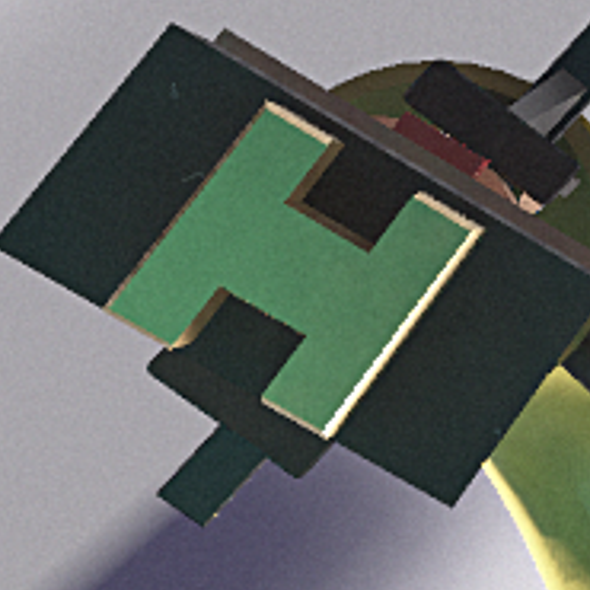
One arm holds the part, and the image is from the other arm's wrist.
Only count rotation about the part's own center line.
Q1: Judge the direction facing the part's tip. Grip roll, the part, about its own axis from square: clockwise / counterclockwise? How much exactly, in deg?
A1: 5.9° counterclockwise
